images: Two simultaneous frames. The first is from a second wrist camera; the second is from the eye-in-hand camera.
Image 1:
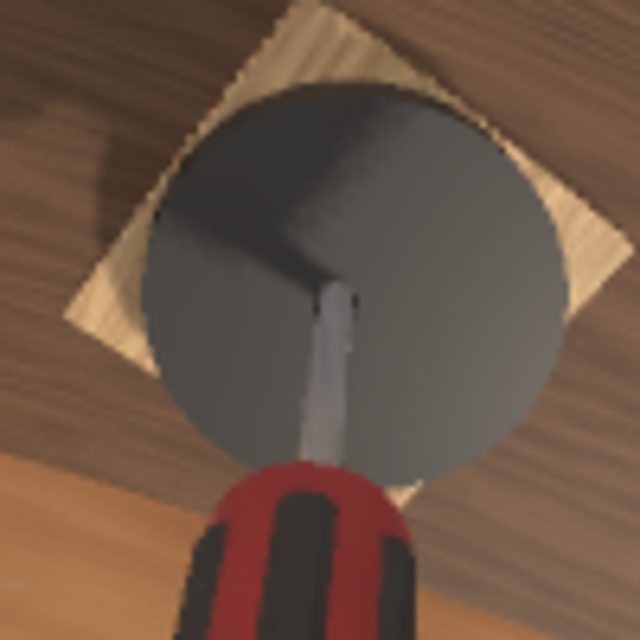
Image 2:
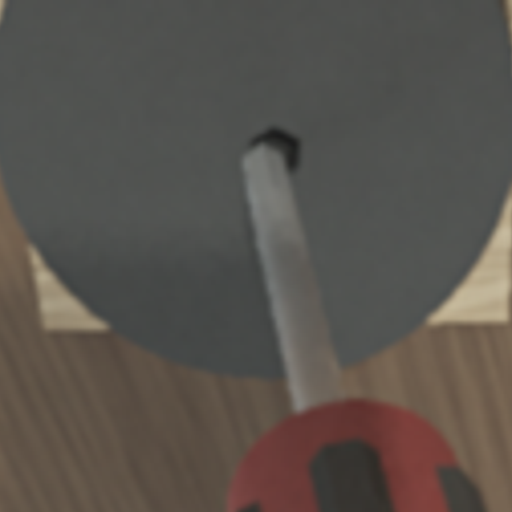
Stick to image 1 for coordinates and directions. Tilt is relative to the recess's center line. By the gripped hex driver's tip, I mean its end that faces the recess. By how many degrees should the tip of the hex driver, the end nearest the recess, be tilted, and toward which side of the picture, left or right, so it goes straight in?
7° to the left
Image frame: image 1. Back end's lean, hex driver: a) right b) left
b
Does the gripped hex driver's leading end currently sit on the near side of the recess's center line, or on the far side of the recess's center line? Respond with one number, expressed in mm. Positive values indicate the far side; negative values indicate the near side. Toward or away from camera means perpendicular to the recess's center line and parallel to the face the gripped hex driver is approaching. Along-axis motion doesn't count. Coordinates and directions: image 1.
-1.6
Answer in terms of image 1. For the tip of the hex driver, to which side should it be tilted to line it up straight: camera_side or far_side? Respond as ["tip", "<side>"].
["tip", "far_side"]
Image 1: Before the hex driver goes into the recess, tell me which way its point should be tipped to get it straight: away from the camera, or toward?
Away
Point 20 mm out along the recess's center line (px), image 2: (268, 247)
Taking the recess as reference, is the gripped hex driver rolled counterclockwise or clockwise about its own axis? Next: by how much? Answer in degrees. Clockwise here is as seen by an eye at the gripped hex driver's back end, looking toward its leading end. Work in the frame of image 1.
2 degrees clockwise
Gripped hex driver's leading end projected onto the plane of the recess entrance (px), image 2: (263, 163)
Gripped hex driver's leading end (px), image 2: (262, 164)
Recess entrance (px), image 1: (335, 306)
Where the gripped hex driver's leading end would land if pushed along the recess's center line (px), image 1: (337, 294)
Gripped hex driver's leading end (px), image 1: (337, 295)
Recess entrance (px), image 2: (276, 154)
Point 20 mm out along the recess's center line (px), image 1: (346, 357)
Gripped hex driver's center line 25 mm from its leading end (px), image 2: (292, 285)
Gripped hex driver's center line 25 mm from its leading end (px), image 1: (327, 381)
